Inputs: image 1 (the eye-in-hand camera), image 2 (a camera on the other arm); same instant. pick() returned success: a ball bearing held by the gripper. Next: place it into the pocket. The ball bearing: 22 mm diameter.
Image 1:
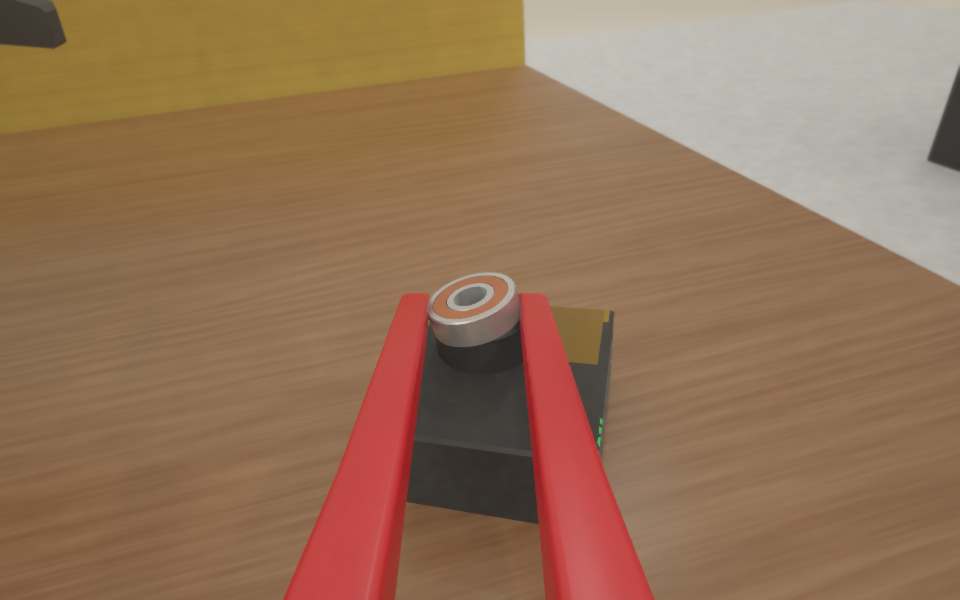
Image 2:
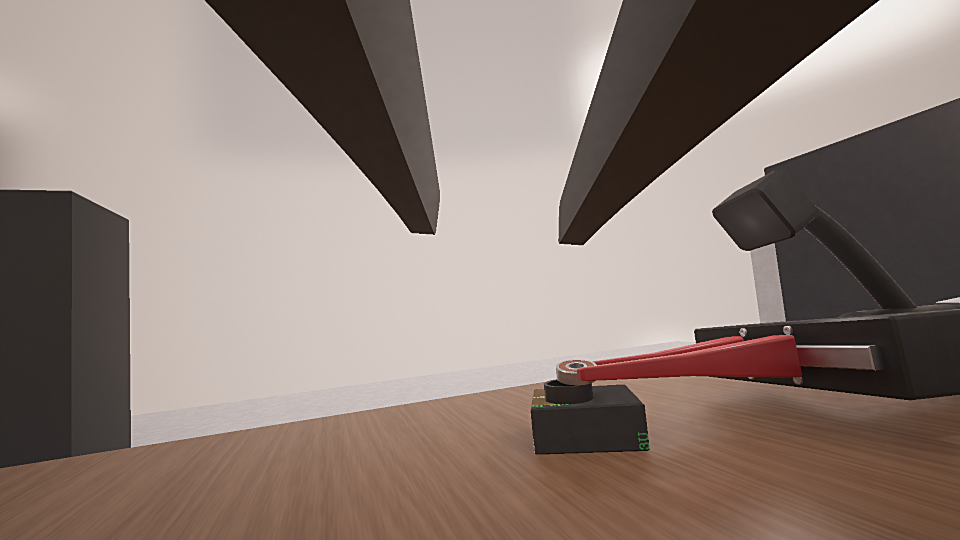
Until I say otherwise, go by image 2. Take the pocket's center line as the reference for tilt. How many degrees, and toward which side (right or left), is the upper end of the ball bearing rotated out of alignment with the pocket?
2° to the right
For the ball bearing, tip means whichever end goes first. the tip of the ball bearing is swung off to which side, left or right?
left
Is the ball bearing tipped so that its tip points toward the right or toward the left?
Its tip points toward the left.
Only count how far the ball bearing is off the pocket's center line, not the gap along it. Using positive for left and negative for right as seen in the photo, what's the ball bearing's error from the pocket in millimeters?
-5.3 mm
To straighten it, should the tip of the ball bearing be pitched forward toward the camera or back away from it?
The tip should be pitched forward toward the camera.
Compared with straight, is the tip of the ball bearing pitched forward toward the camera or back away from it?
The tip is pitched back away from the camera.
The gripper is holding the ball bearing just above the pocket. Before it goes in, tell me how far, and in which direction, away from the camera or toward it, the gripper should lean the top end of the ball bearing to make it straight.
11 degrees, away from the camera
